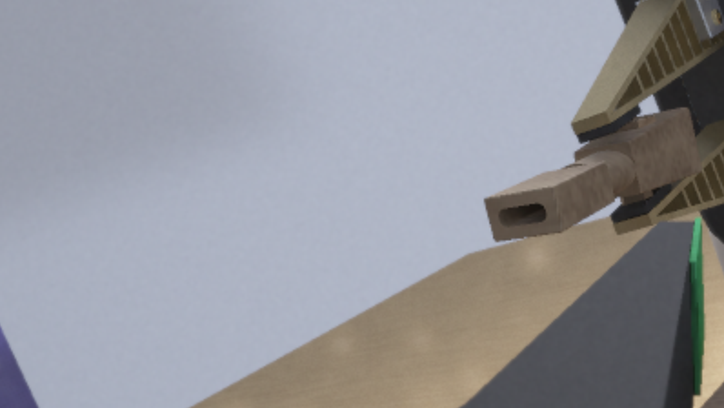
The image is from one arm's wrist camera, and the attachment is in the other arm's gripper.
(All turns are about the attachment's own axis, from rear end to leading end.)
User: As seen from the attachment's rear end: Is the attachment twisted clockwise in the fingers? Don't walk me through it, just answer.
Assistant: no
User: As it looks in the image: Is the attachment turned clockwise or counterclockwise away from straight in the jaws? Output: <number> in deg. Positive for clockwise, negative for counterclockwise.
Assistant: 7
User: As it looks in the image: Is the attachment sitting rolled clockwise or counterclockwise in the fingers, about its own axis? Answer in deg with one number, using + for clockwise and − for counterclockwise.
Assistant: 7
